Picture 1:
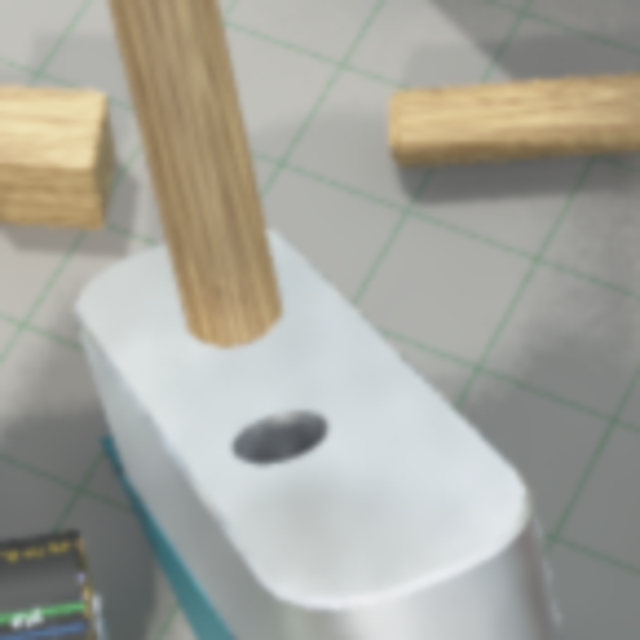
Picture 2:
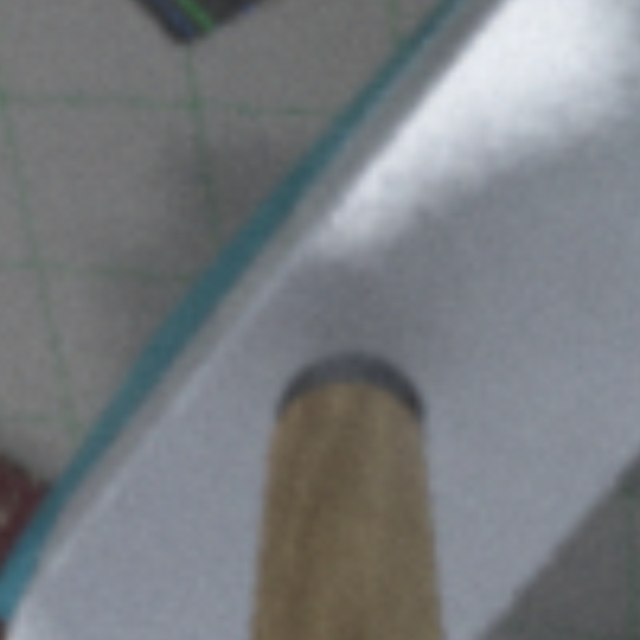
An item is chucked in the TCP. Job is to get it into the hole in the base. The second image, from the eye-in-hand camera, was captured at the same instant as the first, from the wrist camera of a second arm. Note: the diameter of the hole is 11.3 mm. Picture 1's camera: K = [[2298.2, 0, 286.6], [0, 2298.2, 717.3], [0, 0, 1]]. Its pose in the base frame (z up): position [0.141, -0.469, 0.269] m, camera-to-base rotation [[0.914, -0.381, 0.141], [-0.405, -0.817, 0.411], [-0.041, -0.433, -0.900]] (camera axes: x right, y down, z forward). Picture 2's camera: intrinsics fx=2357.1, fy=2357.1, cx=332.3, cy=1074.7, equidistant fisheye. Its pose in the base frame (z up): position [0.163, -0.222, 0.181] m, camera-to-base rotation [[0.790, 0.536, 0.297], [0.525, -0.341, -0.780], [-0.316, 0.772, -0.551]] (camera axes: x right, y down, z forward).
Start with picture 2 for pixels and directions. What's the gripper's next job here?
Tilt the item's tail end 2.7° up in the image, pivoting on its tip. Move the item 0.002 m down in the image. Then guide it straight in.
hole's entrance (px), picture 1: (280, 437)
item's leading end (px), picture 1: (237, 329)
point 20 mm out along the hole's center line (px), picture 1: (236, 279)
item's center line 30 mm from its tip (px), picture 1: (178, 68)
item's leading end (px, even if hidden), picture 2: (346, 452)
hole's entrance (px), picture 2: (350, 425)
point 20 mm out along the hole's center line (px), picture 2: (346, 502)
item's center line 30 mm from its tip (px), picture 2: (346, 616)
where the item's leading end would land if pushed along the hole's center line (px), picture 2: (349, 403)
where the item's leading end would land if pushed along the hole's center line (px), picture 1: (267, 436)

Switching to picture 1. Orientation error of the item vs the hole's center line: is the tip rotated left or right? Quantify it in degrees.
left, 2.6°

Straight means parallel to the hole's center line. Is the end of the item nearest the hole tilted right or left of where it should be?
left
